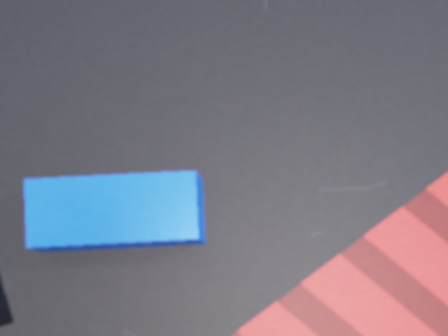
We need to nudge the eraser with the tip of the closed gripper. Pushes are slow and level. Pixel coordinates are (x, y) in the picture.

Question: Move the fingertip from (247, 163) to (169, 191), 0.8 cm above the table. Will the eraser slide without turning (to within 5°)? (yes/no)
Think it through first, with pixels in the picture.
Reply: In the picture, it goes mostly left.
The center of mass is at (116, 212).
The push's line passes through the center of mass.
Pushing left, through the center of mass, slides it with almost no turn.
Answer: yes
